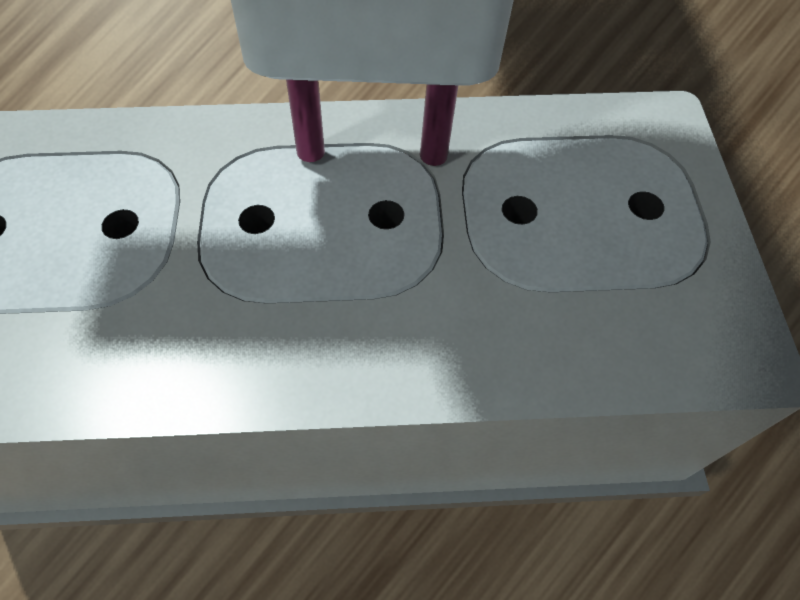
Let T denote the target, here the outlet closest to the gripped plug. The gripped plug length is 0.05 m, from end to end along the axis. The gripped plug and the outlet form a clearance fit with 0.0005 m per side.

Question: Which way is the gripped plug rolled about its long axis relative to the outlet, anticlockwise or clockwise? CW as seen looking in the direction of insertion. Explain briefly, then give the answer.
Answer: Across its tip, its midline runs from (297,153) to (446,157)
Matched to the outlet, that would run from (297,156) to (446,154)
So it's rolled about 3° clockwise
Answer: clockwise

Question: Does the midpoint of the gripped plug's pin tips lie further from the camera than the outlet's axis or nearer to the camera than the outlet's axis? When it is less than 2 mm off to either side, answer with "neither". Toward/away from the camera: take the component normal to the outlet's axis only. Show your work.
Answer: Tip at (372,155), outlet at (321,216)
Gap along the axis ≈ 0.5 mm
Pushed straight in, it lands at (372,157)
Its miss has a component of 54.2 px further from the camera
Scale that way ≈ 5.16 px/mm
Offset = 54.2 / 5.16 = 10.5 mm
Answer: further

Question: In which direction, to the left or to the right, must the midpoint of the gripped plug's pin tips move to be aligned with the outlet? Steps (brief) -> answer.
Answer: Tip at (372,155), outlet at (321,216)
Gap along the axis ≈ 0.5 mm
Pushed straight in, it lands at (372,157)
Its miss has a component of 56.5 px to the right
Scale that way ≈ 6.62 px/mm
Offset = 56.5 / 6.62 = 8.5 mm
Answer: left

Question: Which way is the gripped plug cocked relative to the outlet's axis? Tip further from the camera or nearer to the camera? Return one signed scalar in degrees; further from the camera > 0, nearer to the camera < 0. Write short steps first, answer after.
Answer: Tip at (372,155)
20 mm back along its center line: (372,46)
If it were straight, that would be at (367,47)
The difference has a component of 0.4 px further from the camera
At about 5.3 px/mm, that's 0.4 / 5.3 = 0.1 mm
Its tail end leans asin(0.1 / 20) = 0° that way
Answer: 0

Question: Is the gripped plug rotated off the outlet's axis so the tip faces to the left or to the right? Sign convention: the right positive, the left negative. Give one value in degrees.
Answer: -2

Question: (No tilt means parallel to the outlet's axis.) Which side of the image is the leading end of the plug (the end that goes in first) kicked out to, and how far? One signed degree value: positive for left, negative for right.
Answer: 2°
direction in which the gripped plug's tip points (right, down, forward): [-0.04, 0.50, 0.87]
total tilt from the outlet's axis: 2 deg
